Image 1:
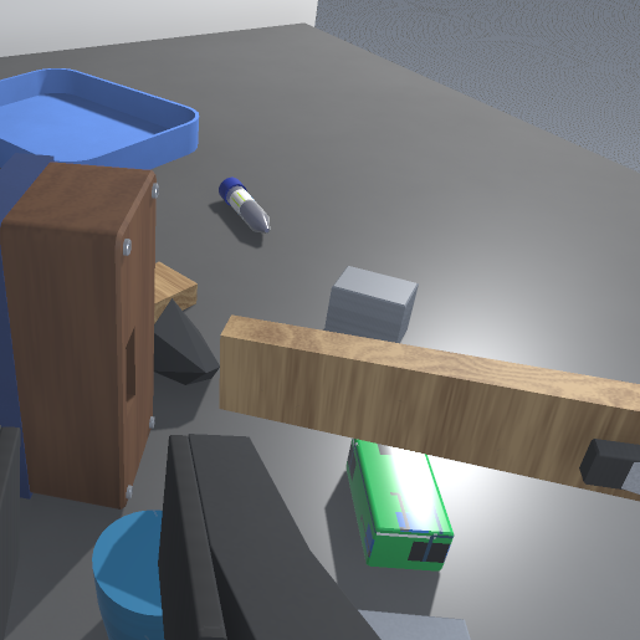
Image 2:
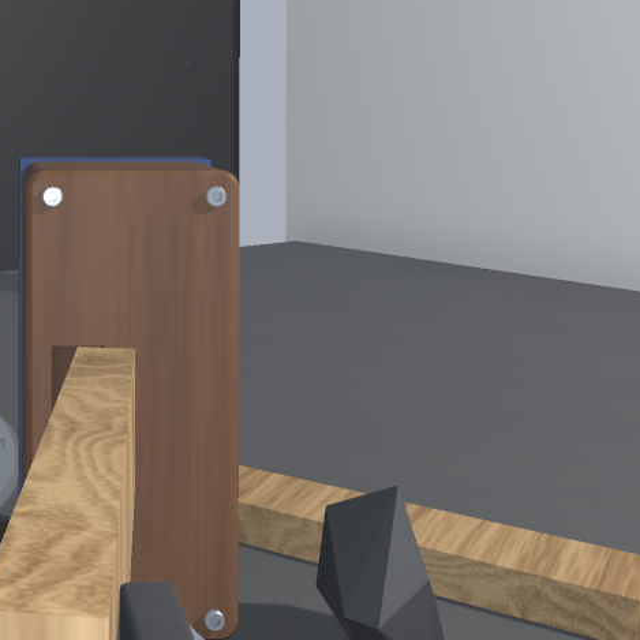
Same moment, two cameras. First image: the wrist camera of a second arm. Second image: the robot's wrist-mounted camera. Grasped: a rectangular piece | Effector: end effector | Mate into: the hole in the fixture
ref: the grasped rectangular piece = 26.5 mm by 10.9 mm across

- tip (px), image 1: (225, 362)
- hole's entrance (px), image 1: (130, 372)
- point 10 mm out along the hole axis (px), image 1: (163, 377)
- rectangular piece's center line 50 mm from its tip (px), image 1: (407, 398)
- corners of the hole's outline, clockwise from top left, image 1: (135, 325), (135, 395), (126, 418), (125, 347)
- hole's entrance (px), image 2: (77, 408)
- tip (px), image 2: (106, 417)
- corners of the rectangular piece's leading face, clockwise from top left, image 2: (77, 346), (134, 348), (135, 489), (77, 486)
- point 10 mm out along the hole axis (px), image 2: (81, 422)
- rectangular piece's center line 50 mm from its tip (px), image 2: (90, 505)
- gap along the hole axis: 27.6 mm
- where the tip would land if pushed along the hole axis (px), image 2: (91, 379)
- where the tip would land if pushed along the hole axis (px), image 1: (133, 349)

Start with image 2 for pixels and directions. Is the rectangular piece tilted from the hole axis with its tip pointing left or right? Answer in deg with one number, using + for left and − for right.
-8

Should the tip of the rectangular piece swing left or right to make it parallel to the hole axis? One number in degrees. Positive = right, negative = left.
-8

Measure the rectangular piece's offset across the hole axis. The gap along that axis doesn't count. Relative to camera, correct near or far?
Far

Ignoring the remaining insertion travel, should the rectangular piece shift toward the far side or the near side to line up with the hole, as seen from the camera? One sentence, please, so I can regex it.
It should shift toward the far side.

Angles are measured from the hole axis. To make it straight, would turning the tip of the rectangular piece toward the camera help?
Yes

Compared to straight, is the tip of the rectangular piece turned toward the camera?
No

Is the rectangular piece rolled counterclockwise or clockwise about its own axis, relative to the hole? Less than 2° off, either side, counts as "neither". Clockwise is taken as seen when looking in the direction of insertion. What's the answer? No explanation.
neither
